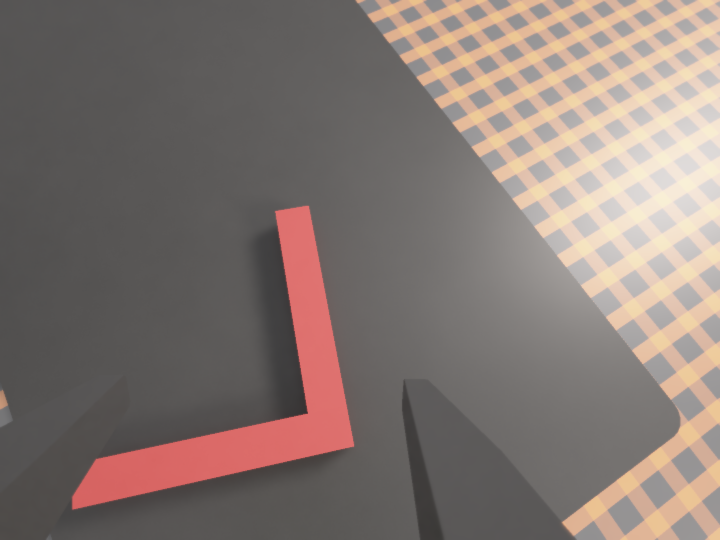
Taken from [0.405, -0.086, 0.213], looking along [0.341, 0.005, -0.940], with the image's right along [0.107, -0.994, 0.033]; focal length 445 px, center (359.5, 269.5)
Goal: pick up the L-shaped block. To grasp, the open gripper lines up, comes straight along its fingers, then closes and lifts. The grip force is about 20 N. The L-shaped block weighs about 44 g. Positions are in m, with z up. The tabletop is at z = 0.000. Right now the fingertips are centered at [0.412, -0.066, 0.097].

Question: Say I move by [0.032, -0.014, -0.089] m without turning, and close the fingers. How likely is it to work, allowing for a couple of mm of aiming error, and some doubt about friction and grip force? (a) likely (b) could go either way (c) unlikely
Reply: a
